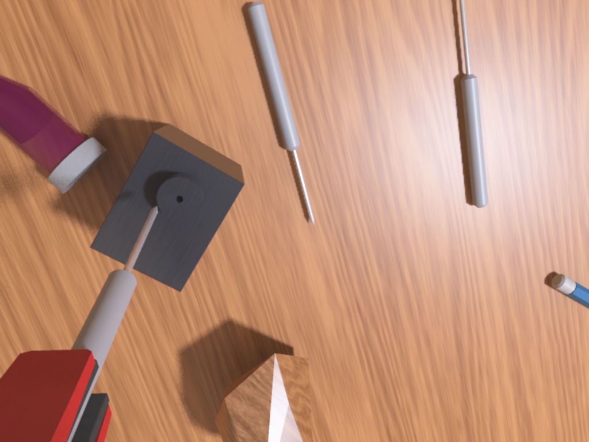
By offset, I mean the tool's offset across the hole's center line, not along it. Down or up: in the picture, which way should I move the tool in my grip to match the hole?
up

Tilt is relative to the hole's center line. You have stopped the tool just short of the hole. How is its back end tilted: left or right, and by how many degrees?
Left, 6°

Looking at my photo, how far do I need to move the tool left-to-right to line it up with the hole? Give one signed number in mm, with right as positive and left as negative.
+6.2 mm

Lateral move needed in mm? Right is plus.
6.2 mm

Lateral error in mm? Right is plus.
-6.2 mm

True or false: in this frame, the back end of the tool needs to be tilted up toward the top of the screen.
True
